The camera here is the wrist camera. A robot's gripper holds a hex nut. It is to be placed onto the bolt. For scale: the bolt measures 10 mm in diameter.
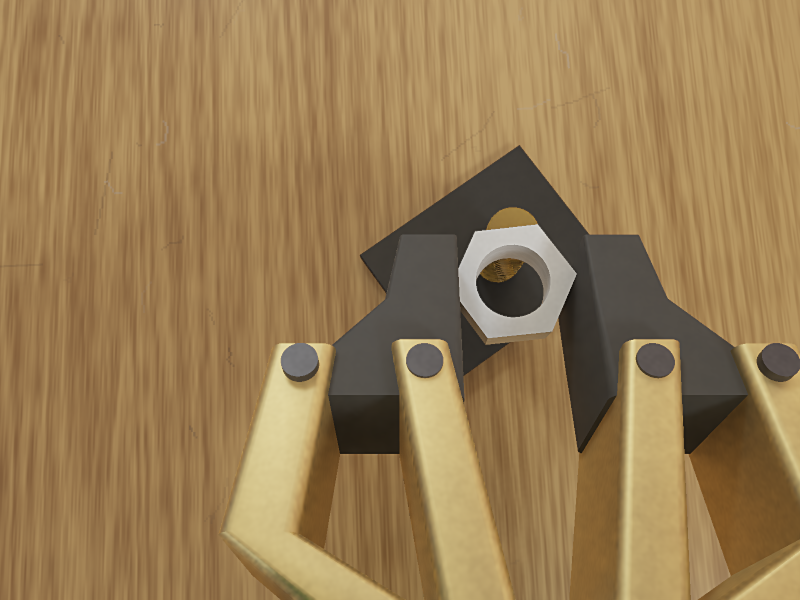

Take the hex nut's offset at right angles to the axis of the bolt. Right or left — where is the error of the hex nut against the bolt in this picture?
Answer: Left
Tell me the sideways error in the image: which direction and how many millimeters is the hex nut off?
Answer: Left, 3.8 mm
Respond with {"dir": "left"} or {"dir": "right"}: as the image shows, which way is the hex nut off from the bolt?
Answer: {"dir": "left"}
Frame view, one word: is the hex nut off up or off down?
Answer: down
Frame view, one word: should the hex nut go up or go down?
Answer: up
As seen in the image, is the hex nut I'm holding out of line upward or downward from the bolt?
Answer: downward
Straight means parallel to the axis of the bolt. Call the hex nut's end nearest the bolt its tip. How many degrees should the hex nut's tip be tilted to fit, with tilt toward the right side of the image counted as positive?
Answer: -4°
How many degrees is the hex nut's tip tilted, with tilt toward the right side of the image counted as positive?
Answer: 4°
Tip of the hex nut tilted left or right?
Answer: Right
